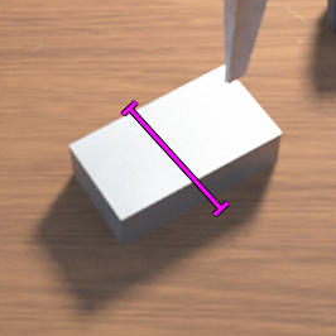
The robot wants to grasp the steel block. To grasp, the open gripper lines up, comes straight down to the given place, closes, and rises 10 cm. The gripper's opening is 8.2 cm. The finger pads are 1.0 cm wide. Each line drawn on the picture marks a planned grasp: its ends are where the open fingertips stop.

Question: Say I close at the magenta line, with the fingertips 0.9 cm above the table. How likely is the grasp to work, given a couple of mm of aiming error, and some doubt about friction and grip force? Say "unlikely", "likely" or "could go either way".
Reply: likely
